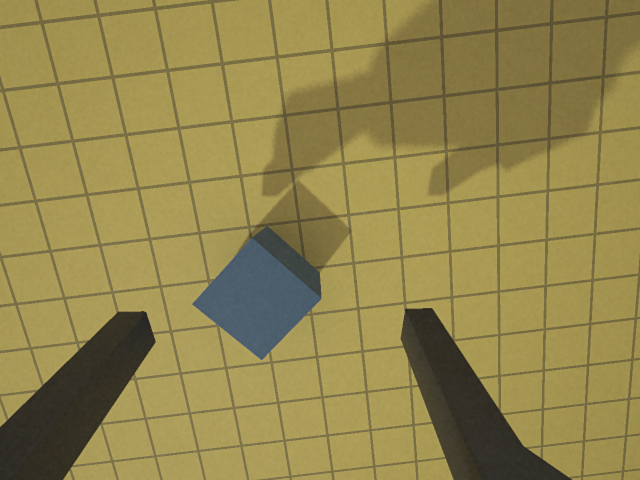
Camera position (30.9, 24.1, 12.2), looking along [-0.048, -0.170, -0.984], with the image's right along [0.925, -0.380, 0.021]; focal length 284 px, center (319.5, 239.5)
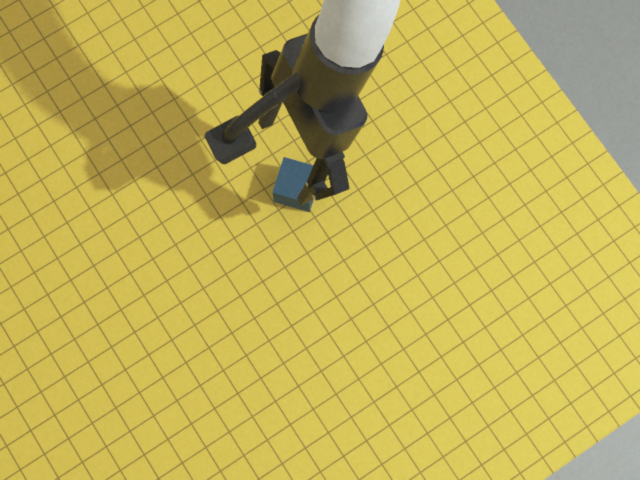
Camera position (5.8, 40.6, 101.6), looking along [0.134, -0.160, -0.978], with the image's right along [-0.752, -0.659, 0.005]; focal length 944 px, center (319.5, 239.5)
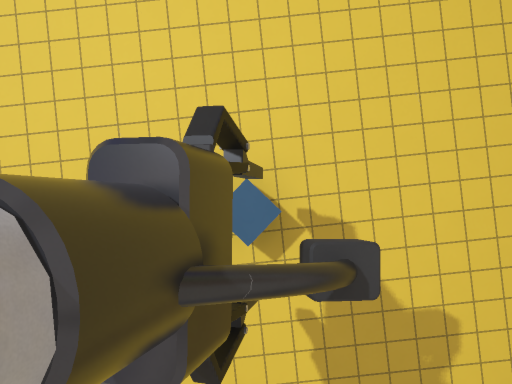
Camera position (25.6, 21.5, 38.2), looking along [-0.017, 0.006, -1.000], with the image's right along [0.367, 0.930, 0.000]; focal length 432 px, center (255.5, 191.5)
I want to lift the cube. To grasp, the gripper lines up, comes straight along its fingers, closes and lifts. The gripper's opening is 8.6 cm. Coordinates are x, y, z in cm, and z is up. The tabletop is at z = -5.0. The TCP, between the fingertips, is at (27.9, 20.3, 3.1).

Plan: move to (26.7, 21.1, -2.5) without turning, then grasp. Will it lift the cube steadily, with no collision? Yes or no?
Yes

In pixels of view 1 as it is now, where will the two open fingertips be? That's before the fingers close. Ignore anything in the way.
(183, 272) and (344, 271)

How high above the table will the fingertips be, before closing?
2.5 cm
